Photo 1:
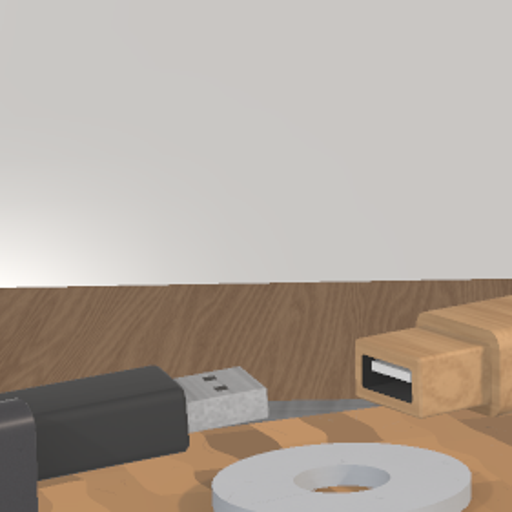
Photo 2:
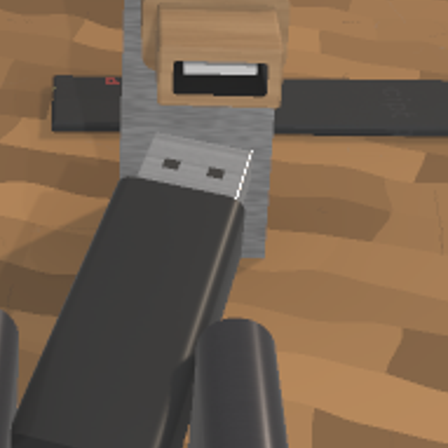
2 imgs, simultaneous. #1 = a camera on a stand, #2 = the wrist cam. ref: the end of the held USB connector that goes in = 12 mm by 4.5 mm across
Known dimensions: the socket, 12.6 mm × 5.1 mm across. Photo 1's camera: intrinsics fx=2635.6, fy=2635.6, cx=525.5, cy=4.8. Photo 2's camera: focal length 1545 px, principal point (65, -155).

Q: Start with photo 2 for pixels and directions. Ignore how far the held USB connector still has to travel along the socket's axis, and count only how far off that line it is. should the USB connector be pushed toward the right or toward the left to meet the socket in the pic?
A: toward the right
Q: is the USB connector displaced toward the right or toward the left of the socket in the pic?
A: toward the left
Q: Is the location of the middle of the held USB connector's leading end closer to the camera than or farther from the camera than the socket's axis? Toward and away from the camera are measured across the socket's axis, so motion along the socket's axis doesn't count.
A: closer
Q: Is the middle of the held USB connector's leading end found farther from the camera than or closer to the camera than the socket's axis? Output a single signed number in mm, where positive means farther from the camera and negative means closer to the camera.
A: -1.5
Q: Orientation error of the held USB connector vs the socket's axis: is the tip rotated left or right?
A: right
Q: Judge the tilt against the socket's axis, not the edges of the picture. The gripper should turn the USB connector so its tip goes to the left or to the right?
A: So the tip goes to the left.
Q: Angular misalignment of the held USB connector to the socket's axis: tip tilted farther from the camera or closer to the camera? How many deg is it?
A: closer, 2°
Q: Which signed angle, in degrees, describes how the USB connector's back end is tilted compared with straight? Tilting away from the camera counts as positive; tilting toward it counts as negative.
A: +2°
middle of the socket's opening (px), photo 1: (386, 378)
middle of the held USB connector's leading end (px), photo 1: (254, 391)
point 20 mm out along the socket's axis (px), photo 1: (271, 402)
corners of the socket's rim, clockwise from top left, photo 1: (361, 353), (411, 369), (412, 404), (361, 387)
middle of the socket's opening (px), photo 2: (220, 78)
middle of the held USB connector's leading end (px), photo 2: (202, 156)
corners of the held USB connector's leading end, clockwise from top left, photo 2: (155, 131), (253, 150), (250, 181), (153, 161)
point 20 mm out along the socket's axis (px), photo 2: (229, 162)
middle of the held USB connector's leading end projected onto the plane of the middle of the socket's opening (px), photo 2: (196, 71)
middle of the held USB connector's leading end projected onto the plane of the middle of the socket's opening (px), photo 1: (373, 367)
